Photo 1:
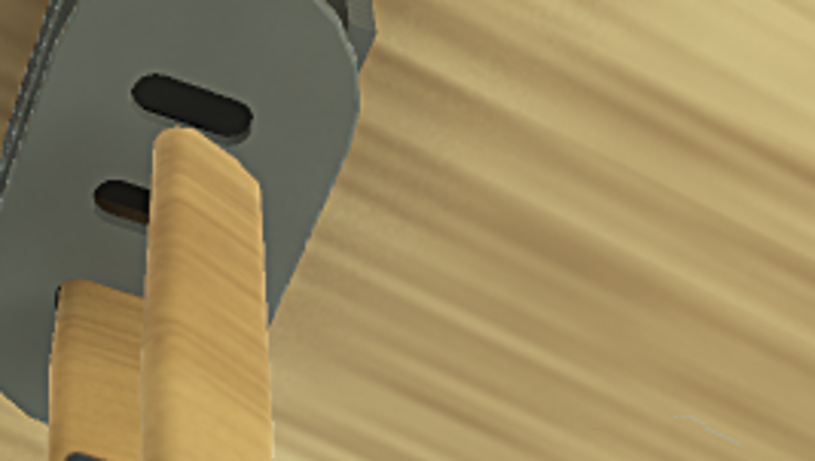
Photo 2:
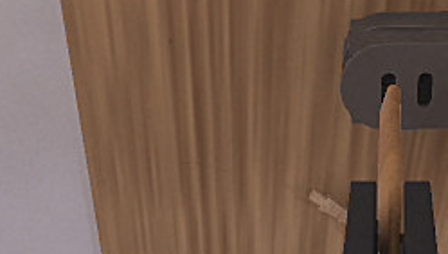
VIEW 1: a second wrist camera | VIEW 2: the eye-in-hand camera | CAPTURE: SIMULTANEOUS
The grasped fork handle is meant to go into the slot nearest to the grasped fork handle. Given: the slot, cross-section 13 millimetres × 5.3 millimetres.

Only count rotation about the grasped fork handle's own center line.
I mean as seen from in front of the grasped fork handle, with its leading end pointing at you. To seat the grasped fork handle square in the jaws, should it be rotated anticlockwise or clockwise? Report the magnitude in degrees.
Clockwise, 17.7°
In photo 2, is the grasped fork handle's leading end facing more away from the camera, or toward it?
Away
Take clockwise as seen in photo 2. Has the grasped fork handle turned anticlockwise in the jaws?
No
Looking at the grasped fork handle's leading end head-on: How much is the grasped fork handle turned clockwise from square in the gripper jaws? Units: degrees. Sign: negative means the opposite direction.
-17.7
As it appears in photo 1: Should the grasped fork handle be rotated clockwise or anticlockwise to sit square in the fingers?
Anticlockwise
